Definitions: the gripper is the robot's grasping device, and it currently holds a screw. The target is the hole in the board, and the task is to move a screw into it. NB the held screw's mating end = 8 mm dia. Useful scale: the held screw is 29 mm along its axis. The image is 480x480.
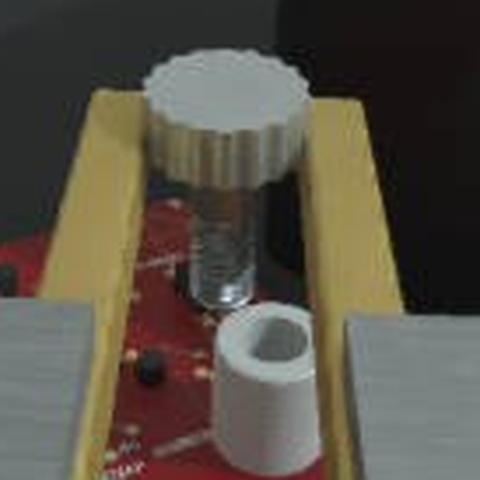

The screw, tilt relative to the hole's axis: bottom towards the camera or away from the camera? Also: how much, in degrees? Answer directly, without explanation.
away, 0.7°
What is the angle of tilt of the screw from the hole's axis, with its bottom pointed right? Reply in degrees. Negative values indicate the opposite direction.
0.8
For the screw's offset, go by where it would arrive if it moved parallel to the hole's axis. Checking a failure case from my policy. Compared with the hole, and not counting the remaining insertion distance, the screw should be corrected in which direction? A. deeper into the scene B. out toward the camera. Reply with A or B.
A
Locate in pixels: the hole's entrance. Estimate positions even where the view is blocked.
[273, 339]
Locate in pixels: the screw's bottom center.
[222, 291]
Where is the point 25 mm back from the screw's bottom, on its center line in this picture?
[225, 118]
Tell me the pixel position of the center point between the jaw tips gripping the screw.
[225, 130]
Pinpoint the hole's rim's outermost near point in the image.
[273, 363]
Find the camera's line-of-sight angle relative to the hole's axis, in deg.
49.9°
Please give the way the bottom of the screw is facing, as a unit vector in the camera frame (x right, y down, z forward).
[-0.01, 0.90, 0.43]
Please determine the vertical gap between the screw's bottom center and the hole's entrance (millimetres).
11.6 mm
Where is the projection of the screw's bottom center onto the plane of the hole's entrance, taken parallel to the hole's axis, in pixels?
[219, 364]
